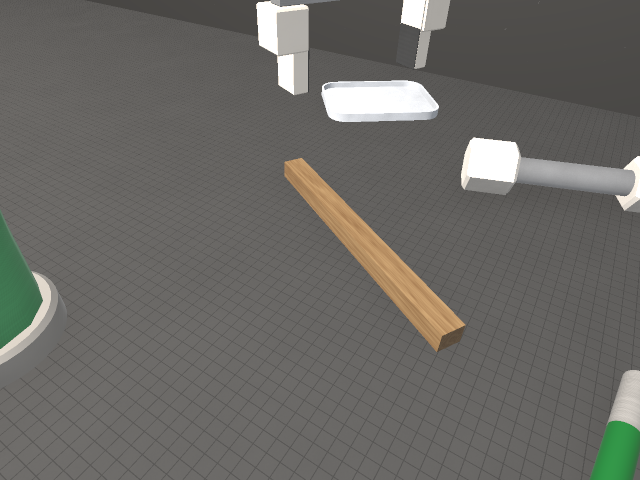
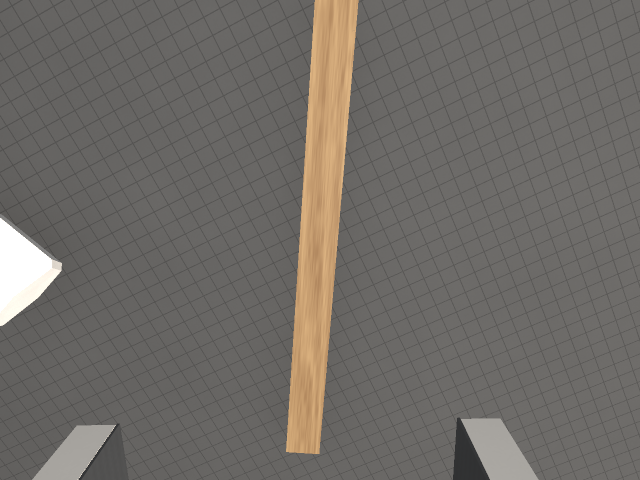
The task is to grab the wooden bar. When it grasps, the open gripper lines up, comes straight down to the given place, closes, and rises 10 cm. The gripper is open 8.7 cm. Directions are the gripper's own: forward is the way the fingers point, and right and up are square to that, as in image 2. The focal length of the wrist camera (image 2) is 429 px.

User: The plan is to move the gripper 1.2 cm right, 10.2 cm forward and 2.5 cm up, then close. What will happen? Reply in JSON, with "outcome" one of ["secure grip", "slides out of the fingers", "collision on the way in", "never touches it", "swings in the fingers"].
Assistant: {"outcome": "never touches it"}

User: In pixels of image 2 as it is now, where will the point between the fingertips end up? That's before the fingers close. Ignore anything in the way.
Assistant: [328, 252]

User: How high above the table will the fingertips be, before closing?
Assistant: 2.4 cm
